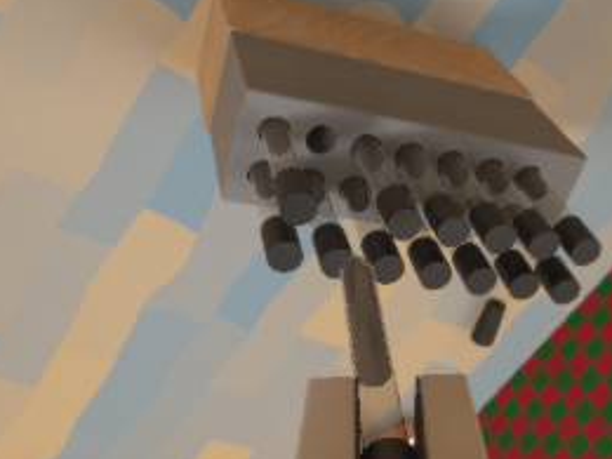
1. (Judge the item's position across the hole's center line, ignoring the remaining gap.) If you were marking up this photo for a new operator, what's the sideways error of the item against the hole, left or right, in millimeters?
Left, 4 mm
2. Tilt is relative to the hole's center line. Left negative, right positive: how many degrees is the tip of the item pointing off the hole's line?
6°
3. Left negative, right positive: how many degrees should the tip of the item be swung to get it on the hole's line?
-6°
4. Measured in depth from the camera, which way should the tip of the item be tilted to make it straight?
Toward the camera
